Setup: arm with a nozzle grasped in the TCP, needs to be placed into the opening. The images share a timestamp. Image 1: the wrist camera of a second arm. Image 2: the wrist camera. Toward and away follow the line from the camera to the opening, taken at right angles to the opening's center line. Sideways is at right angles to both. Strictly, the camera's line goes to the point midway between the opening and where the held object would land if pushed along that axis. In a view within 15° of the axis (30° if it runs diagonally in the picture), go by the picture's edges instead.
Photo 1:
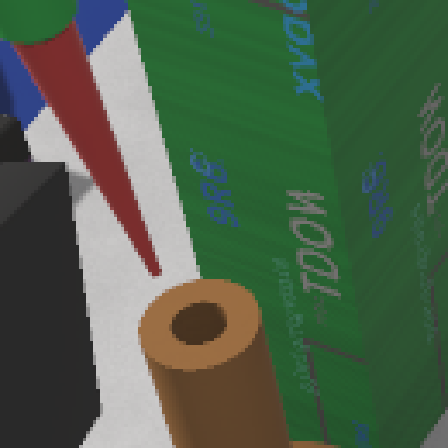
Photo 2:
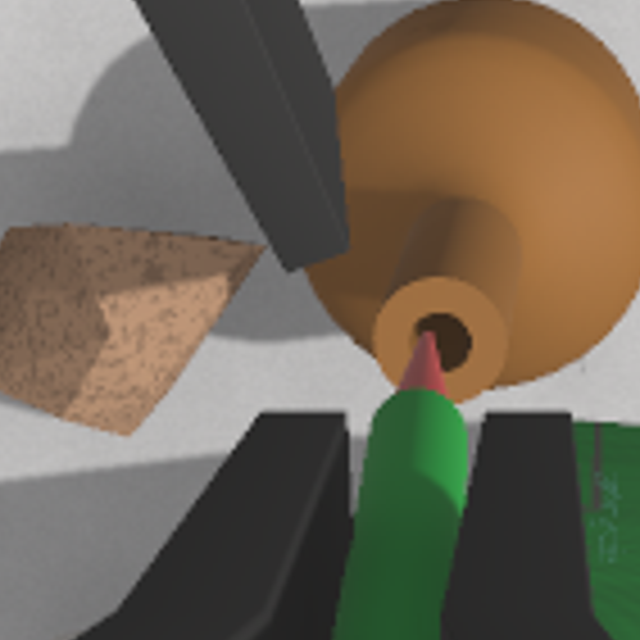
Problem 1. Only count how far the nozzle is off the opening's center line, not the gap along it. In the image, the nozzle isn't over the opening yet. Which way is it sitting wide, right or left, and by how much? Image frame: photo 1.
Left, 3 mm
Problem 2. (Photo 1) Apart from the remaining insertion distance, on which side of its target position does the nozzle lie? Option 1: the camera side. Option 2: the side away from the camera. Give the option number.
1
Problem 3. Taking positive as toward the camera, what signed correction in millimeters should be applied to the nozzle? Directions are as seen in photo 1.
-3 mm
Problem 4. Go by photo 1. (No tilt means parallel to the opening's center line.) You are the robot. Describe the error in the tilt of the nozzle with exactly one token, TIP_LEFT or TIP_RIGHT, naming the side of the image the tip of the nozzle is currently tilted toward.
TIP_RIGHT
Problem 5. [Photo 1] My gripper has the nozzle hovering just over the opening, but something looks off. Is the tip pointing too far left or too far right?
Too far right.
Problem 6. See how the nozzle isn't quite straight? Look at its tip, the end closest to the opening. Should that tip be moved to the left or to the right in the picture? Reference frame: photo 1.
Left
